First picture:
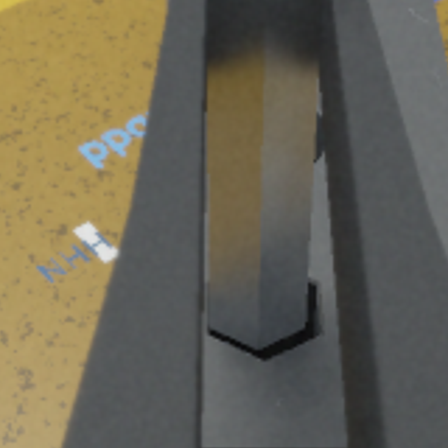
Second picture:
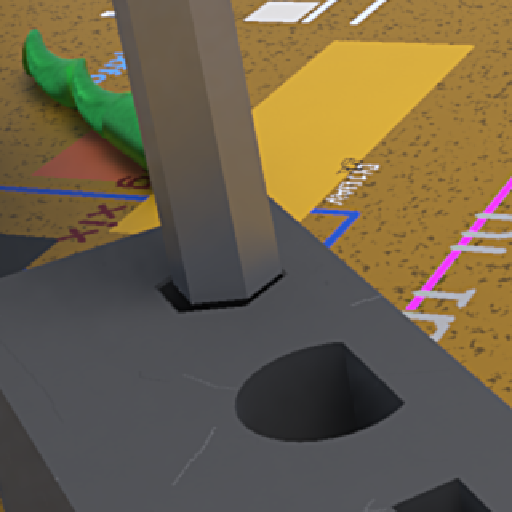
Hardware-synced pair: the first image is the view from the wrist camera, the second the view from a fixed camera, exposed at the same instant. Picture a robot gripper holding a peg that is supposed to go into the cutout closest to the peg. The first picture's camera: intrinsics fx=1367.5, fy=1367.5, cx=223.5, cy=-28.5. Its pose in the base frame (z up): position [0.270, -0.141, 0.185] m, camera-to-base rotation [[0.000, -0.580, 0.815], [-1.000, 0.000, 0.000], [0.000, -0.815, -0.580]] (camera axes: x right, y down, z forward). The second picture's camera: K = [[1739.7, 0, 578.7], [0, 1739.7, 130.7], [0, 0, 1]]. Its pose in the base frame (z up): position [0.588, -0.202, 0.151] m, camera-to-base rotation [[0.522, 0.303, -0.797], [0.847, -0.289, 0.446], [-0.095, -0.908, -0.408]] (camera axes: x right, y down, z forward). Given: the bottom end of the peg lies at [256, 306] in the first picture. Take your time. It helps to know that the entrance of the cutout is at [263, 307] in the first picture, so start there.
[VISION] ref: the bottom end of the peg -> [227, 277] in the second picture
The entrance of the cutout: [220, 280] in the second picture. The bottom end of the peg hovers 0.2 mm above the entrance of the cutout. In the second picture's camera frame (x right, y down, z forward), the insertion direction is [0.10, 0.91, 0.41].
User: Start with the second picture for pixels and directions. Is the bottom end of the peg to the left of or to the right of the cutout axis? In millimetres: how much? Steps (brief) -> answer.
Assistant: Tip at [227, 277], cutout at [220, 280]
Gap along the axis ≈ 0.2 mm
Pushed straight in, it lands at [227, 278]
Its miss has a component of 7.2 px to the right
Scale that way ≈ 7.87 px/mm
Offset = 7.2 / 7.87 = 0.9 mm
So: Right, 0.9 mm
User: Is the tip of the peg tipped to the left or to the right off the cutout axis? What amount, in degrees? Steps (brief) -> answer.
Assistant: Tip at [227, 277]
30 mm back along its center line: [184, 64]
If it were straight, that would be at [184, 64]
The difference has a component of 0.2 px to the right
At about 8.32 px/mm, that's 0.2 / 8.32 = 0.0 mm
Its back end leans asin(0.0 / 30) = 0° that way
So: 0°
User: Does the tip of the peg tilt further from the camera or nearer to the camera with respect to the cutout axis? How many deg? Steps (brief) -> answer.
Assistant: Tip at [227, 277]
30 mm back along its center line: [184, 64]
If it were straight, that would be at [184, 64]
The difference has a component of 0.2 px nearer to the camera
At about 2.79 px/mm, that's 0.2 / 2.79 = 0.1 mm
Its back end leans asin(0.1 / 30) = 0° that way
So: 0°
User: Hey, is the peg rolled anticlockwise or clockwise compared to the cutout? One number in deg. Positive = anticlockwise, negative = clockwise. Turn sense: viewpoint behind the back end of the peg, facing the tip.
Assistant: 0
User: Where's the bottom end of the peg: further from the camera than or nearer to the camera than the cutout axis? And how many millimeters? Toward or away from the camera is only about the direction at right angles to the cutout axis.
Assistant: Further, 0.2 mm
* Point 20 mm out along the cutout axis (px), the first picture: [266, 197]
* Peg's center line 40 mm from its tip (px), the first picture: [261, 68]
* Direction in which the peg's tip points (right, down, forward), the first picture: [0.00, 0.82, 0.58]
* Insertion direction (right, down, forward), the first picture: [0.00, 0.81, 0.58]
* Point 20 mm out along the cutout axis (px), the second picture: [192, 141]
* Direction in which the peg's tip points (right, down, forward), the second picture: [0.09, 0.91, 0.41]
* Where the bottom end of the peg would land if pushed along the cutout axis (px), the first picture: [256, 306]
